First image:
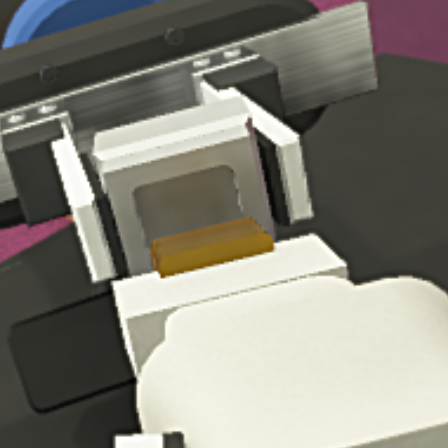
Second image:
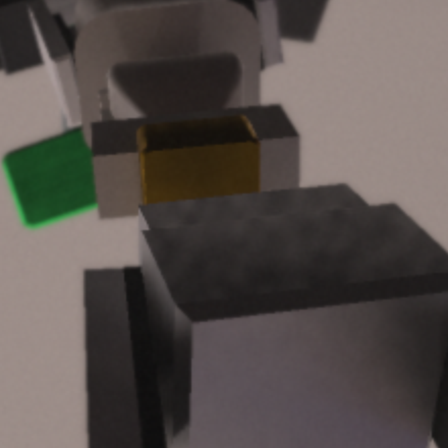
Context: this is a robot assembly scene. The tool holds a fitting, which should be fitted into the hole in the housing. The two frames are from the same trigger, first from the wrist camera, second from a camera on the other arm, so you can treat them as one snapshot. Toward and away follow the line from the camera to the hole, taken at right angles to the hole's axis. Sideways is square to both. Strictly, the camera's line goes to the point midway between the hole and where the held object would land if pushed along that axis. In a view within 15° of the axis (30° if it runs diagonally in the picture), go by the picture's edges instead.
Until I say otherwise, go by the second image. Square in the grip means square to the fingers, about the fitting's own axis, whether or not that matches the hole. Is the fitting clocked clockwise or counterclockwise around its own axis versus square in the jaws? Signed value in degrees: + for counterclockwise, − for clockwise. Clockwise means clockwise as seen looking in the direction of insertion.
8
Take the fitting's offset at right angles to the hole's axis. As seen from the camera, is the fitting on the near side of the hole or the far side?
near
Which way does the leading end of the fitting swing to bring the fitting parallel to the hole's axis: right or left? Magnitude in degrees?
Right, 7°
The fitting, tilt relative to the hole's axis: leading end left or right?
Left
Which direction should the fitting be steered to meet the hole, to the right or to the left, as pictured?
It should be steered to the left.
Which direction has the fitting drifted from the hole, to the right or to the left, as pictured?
It has drifted to the right.
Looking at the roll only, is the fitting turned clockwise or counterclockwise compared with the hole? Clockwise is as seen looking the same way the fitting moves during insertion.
Clockwise
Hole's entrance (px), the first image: (191, 223)
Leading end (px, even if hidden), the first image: (209, 277)
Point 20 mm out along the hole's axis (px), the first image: (199, 267)
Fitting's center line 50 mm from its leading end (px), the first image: (310, 433)
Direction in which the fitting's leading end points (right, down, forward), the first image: [-0.13, -0.42, 0.90]
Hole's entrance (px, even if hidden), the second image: (238, 284)
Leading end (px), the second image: (202, 197)
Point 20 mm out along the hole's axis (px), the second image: (194, 210)
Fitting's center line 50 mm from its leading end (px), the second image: (168, 83)
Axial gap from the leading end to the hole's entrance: 20.0 mm
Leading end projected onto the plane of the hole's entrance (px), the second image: (248, 269)
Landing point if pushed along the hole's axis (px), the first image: (201, 233)
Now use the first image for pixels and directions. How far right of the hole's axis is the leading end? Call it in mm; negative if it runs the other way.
1.3
